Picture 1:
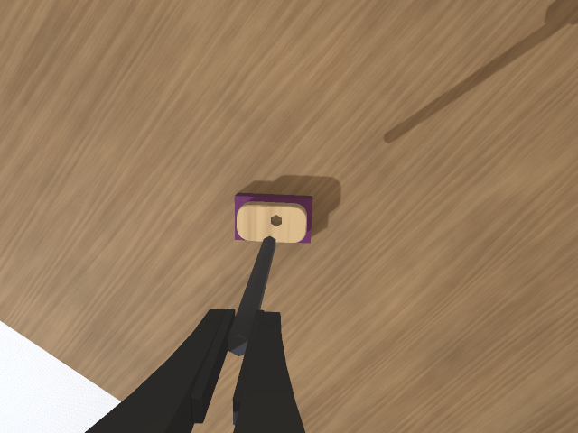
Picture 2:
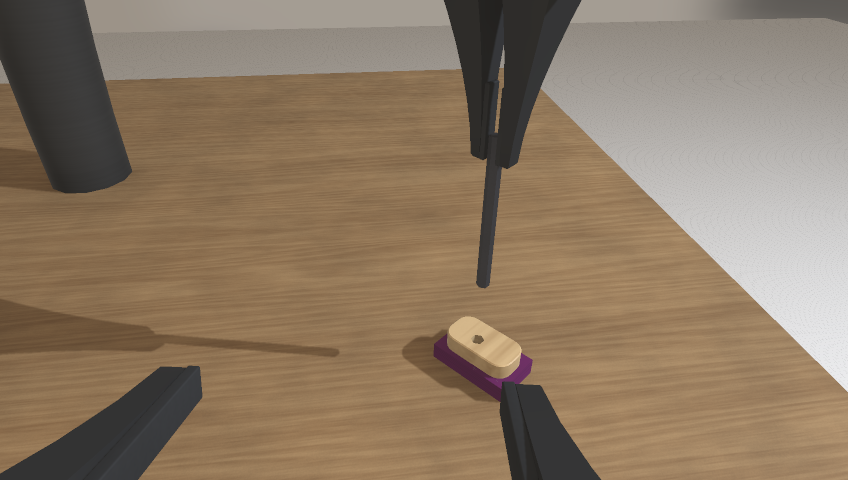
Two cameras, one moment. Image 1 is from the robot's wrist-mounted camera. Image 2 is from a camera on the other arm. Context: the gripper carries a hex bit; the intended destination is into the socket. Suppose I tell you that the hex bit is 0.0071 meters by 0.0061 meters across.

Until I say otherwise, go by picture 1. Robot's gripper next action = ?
It's lined up and straight, so slide it straight in.
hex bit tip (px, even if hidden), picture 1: [269, 242]
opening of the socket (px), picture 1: [276, 220]
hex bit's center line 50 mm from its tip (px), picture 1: [255, 288]
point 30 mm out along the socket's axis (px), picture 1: [271, 236]
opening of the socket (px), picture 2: [477, 339]
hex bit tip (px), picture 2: [482, 284]
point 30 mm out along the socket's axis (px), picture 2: [481, 299]
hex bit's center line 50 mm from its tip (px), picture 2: [490, 202]
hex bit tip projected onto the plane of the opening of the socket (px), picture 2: [477, 339]
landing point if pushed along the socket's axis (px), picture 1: [276, 220]
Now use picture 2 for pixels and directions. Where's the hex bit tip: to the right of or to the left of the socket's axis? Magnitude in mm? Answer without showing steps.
0.0 mm
